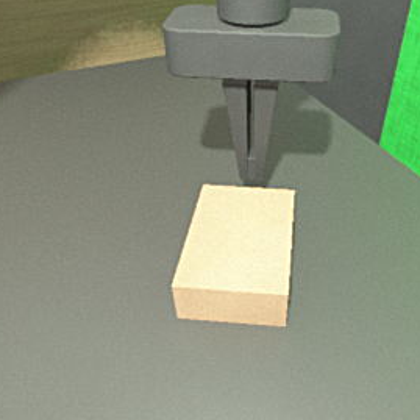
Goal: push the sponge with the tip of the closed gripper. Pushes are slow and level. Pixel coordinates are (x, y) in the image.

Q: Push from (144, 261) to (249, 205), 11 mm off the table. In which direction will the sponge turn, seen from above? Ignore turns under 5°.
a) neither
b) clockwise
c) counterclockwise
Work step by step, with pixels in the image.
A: In the image, it goes mostly right.
The center of mass is at (240, 249).
The push's line passes above the center of mass.
Pushing right, above the center of mass, turns it clockwise.
Answer: b
